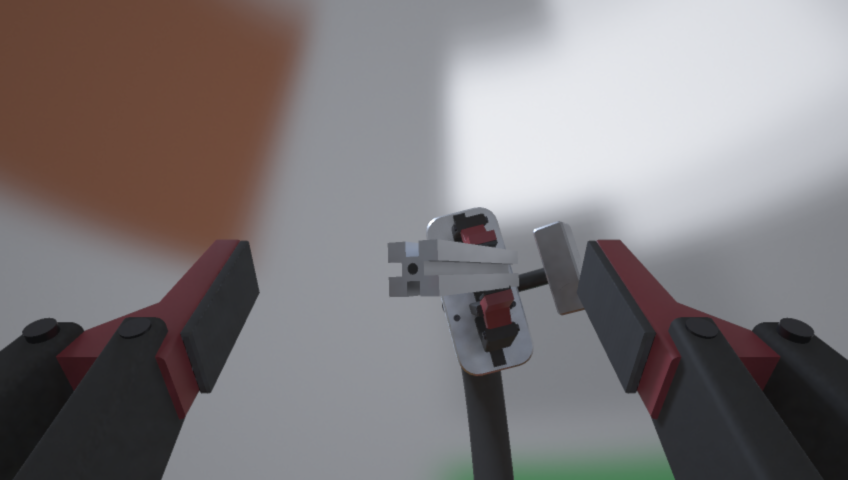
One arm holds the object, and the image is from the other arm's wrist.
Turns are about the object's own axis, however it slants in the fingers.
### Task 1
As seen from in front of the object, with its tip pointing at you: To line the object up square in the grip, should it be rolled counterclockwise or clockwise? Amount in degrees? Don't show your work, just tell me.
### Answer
Counterclockwise, 14°
